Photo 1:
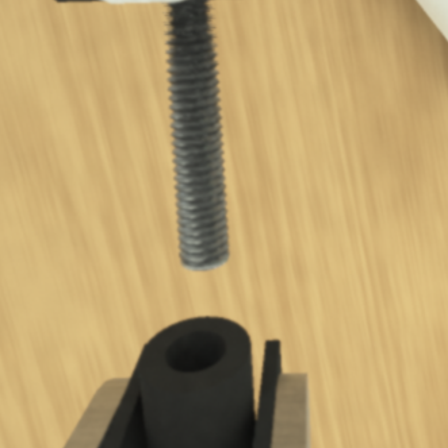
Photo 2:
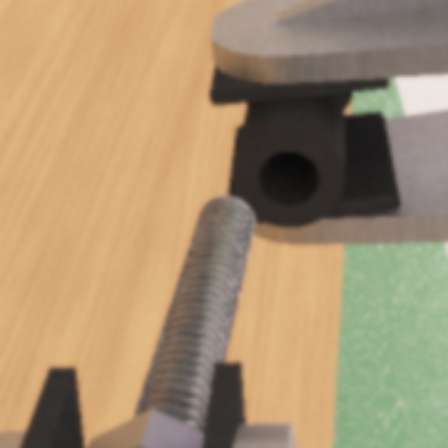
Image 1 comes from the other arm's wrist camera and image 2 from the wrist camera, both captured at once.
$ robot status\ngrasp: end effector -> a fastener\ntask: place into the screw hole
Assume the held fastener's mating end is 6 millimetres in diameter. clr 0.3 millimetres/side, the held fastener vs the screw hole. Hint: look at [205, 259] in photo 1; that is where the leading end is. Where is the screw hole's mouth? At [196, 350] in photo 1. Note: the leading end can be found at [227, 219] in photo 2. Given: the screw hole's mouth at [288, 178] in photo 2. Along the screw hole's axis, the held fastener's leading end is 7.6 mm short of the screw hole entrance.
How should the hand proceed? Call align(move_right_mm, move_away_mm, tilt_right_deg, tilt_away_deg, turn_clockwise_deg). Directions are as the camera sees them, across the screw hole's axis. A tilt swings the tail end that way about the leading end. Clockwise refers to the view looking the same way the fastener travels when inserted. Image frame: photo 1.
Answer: align(-1.8, -5.6, -1, -3, 0)
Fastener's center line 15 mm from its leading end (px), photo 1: [197, 136]
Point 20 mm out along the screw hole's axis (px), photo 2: [277, 298]
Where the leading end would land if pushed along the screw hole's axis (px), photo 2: [235, 179]
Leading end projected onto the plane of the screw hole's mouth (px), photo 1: [209, 317]
